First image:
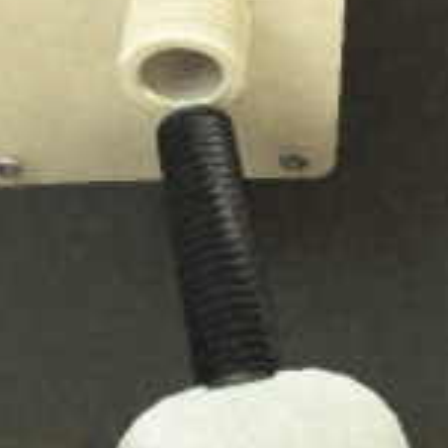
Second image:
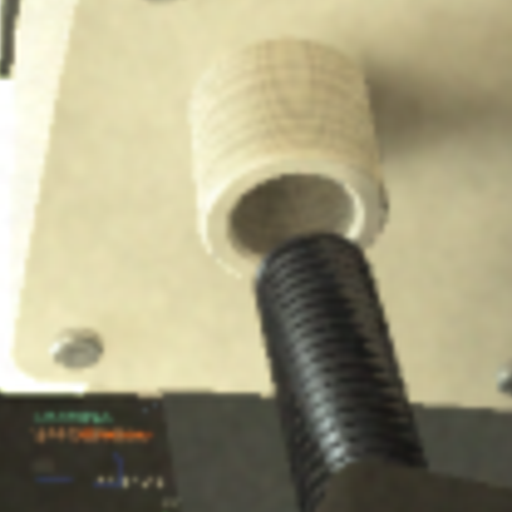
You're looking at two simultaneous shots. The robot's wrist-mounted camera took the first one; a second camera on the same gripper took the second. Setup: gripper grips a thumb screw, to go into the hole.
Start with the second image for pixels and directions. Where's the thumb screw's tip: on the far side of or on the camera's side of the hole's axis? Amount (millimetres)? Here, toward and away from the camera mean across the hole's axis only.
camera's side, 2 mm
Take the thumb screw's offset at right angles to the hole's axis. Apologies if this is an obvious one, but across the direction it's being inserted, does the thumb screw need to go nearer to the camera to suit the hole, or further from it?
further
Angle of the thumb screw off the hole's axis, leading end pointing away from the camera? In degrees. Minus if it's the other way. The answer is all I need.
11
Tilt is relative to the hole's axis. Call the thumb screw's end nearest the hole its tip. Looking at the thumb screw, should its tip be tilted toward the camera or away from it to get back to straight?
toward
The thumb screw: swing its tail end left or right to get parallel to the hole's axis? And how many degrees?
left, 3 degrees
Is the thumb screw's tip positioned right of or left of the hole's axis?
right
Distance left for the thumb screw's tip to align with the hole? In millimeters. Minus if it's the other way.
1
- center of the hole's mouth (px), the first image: (181, 78)
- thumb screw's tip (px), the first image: (194, 128)
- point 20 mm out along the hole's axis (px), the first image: (165, 239)
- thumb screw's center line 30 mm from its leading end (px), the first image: (243, 396)
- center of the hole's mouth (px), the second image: (294, 222)
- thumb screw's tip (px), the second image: (311, 276)
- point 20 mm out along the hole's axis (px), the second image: (328, 453)
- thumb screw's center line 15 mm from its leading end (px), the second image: (347, 424)
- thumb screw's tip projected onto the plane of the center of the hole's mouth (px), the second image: (301, 204)
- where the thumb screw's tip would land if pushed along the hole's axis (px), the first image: (198, 78)
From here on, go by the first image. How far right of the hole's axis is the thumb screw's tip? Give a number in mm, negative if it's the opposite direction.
2
